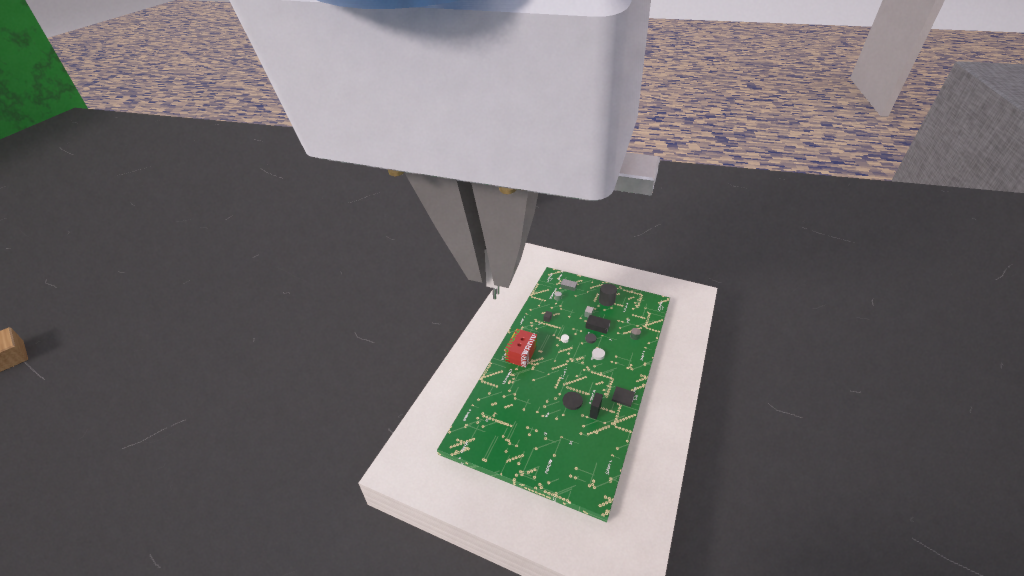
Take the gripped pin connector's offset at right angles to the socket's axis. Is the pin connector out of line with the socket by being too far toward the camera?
No
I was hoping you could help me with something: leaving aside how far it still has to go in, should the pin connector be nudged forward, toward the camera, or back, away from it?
forward
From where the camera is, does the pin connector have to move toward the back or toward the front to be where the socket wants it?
front
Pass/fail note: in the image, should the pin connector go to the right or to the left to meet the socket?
To the right
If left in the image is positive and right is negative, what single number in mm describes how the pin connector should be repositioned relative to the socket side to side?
-9.7 mm
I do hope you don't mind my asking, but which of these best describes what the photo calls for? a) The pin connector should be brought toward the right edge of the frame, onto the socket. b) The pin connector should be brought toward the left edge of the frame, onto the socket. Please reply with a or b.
a
